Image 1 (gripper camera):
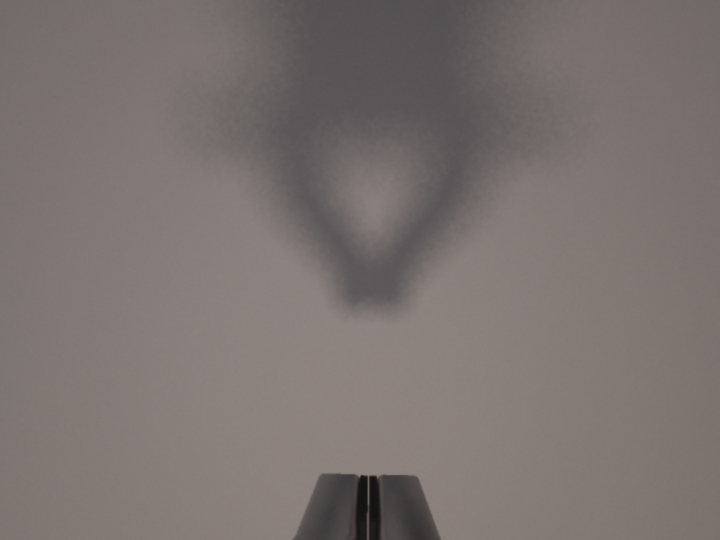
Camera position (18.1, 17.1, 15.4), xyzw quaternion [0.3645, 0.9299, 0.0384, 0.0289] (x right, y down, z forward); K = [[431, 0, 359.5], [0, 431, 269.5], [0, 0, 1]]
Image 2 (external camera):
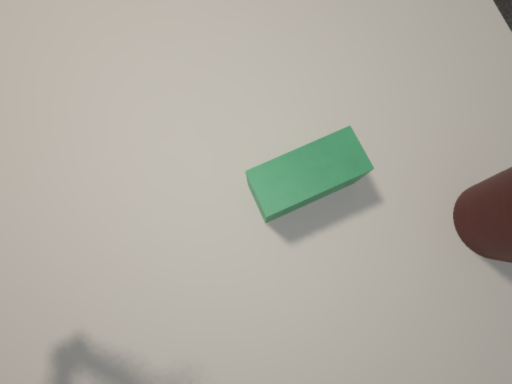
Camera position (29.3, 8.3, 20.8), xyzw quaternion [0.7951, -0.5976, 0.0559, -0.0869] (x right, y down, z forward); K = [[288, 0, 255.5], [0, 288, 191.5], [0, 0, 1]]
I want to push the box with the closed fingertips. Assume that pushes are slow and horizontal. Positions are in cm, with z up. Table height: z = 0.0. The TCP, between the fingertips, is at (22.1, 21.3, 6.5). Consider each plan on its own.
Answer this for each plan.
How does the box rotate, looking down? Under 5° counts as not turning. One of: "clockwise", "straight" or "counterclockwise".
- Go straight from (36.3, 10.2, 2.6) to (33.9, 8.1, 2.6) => counterclockwise
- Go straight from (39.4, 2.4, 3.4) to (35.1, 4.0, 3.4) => clockwise
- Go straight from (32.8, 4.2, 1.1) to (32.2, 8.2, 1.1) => clockwise
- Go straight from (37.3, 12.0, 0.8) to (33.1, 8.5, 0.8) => counterclockwise
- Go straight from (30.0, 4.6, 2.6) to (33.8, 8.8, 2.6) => clockwise
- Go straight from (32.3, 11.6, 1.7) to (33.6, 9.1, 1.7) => straight
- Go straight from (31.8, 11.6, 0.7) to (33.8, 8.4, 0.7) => straight
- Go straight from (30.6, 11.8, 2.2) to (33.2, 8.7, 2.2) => straight
